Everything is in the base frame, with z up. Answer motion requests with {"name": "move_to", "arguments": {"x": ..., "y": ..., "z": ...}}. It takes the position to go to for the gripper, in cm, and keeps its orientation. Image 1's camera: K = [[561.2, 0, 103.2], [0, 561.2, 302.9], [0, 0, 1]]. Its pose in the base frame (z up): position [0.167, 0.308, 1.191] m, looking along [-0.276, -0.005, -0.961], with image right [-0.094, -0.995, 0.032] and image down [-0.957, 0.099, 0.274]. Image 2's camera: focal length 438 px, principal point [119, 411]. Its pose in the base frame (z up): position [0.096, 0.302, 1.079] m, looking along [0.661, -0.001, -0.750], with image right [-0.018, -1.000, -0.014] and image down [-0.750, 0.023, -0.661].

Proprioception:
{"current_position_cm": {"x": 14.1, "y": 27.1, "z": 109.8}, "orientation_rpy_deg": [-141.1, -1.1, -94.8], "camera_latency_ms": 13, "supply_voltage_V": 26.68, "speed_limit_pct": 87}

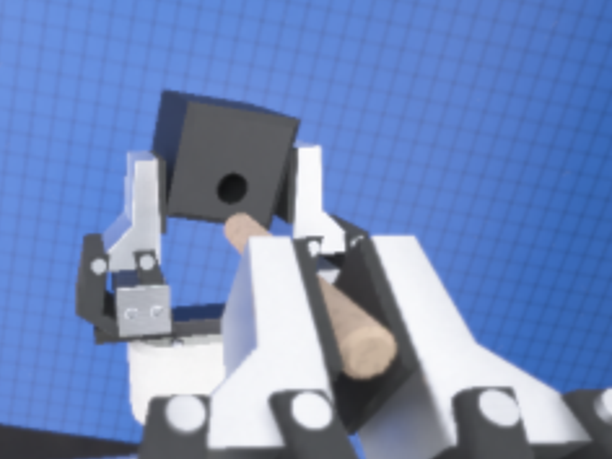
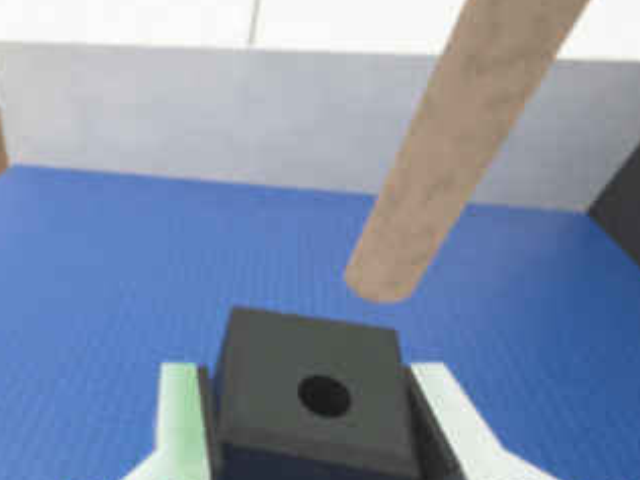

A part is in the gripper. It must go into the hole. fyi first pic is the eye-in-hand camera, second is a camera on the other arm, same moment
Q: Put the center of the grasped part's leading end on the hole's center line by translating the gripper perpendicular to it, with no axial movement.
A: {"name": "move_to", "arguments": {"x": 14.4, "y": 26.6, "z": 109.8}}
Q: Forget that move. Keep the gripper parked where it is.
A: {"name": "move_to", "arguments": {"x": 14.1, "y": 27.1, "z": 109.8}}
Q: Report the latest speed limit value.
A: 87%
